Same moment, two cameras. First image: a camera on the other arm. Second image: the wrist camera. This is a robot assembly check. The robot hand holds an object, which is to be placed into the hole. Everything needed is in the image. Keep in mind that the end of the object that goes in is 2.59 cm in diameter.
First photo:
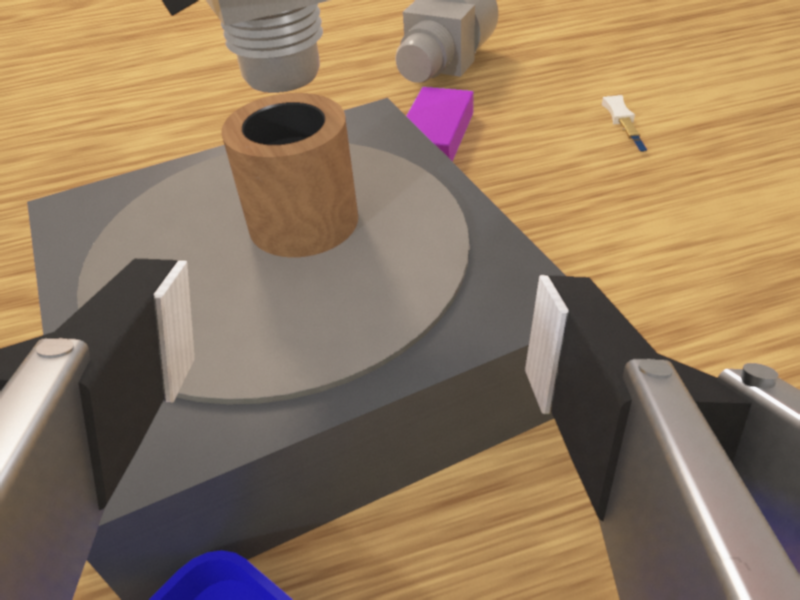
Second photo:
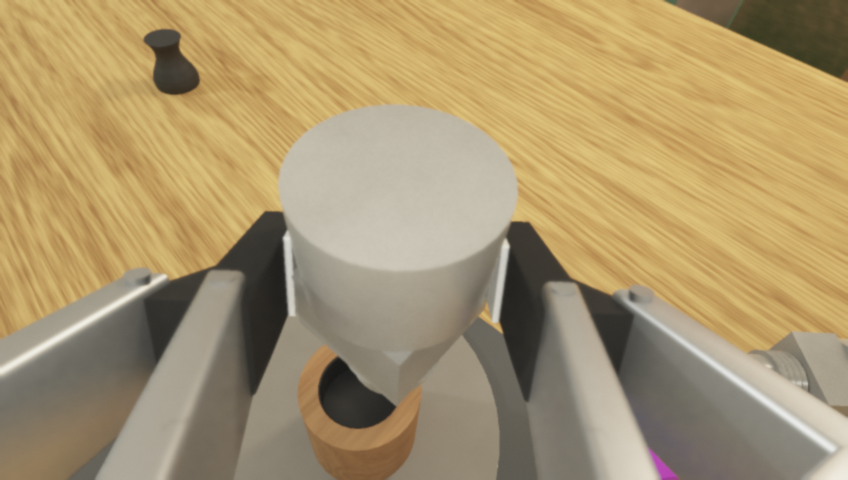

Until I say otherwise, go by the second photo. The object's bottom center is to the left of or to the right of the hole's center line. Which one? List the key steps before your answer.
Bottom at (392, 360), hole at (360, 386)
Gap along the axis ≈ 10.7 mm
Pushed straight in, it lands at (392, 374)
Its miss has a component of 32.0 px right
Scale that way ≈ 3.0 px/mm
Offset = 32.0 / 3.0 = 10.7 mm
Answer: Right

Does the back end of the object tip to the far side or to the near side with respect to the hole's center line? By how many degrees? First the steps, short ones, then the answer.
If it were straight, the object would be seen about 26° from end-on
It's seen about 26° from end-on
Its back end leans 26 - 26 = 0°
Answer: 0°

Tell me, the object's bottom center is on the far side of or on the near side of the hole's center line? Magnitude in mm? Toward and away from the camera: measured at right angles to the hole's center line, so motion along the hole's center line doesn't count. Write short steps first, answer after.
The second photo: bottom at (392, 360), hole at (360, 386)
The first photo: bottom at (282, 76), hole at (283, 122)
Let g be the gap along the axis, d the offset away from the second photo's camera, and s the offset to the right in the second photo
s ≈ 10.7 mm
In the second photo it looks 6.9 mm out along the axis: 0.4 g + 0.91 d - 0.07 s = 6.9
In the first photo it looks 14.6 mm out along the axis: 0.88 g + 0.26 d + 0.4 s = 14.6
Solving: g = 10.6 mm, d = 3.7 mm
Answer: 3.7 mm to the far side
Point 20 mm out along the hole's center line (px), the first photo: (271, 64)
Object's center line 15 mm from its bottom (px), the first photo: (273, 31)
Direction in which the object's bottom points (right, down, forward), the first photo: [0.06, 0.71, 0.70]
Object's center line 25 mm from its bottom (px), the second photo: (394, 320)
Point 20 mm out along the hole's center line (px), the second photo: (358, 359)
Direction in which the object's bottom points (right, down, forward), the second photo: [-0.07, 0.64, 0.77]
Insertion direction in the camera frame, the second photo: [-0.06, 0.64, 0.77]
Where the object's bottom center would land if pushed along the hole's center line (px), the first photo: (288, 105)
